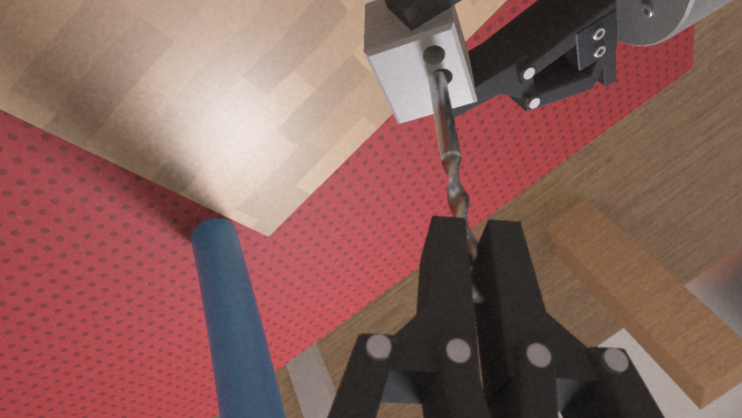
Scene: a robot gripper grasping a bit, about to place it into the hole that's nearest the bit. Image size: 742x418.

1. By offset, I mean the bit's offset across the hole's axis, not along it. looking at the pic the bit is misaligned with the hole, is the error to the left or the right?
to the left
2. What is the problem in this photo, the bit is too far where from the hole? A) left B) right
A
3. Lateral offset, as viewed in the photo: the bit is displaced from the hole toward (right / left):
Left
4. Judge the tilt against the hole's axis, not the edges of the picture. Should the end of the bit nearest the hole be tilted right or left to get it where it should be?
right
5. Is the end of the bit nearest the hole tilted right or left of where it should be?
left
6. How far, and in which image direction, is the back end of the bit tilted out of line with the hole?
2° to the right
